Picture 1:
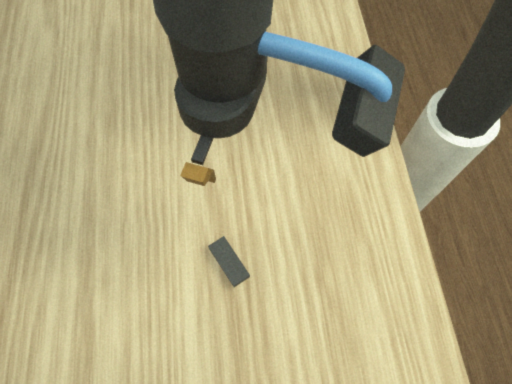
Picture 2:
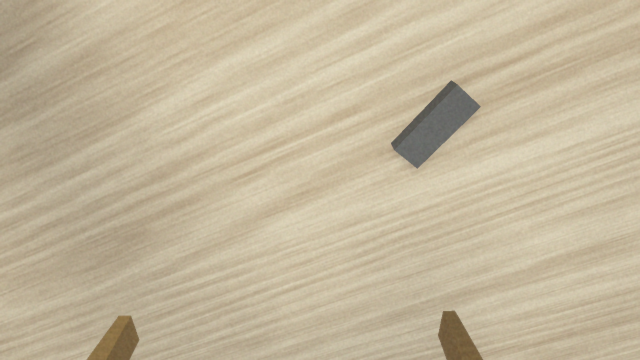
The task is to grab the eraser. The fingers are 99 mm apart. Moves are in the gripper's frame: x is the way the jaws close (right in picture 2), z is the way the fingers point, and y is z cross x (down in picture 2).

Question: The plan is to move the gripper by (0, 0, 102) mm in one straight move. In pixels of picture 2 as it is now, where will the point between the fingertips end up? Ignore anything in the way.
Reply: (299, 180)

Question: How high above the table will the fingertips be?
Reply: 39 mm

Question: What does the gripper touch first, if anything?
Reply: Nothing
